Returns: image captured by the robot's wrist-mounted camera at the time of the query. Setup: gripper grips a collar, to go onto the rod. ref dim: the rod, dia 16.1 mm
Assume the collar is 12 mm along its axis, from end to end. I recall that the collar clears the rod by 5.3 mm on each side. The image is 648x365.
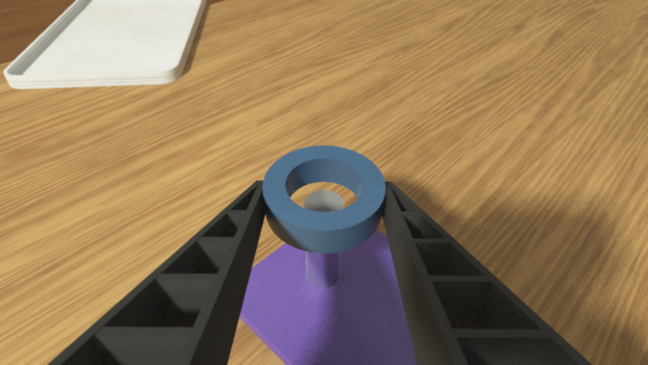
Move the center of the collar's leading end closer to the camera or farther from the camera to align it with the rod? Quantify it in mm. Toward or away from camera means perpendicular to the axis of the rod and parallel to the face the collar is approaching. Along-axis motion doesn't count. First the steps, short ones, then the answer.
Leading end at (323, 207), rod at (323, 203)
Gap along the axis ≈ 10.8 mm
Pushed straight on, it lands at (323, 227)
Its miss has a component of 23.9 px closer to the camera
Scale that way ≈ 1.83 px/mm
Offset = 23.9 / 1.83 = 13.1 mm
Final answer: 13.1 mm farther
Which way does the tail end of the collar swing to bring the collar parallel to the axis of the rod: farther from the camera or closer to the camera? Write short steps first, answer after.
Leading end at (323, 207)
10 mm back along its center line: (324, 187)
If it were straight, that would be at (324, 186)
The difference has a component of 0.7 px closer to the camera
At about 1.92 px/mm, that's 0.7 / 1.92 = 0.4 mm
Its tail end leans asin(0.4 / 10) = 2° that way, so its leading end points farther from the camera
Final answer: Farther
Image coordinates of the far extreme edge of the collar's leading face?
(324, 168)
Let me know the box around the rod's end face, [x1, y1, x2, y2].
[303, 190, 343, 217]
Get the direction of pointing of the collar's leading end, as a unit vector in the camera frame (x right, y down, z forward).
[-0.01, 0.73, 0.68]
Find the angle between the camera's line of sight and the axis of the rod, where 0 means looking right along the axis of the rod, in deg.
46
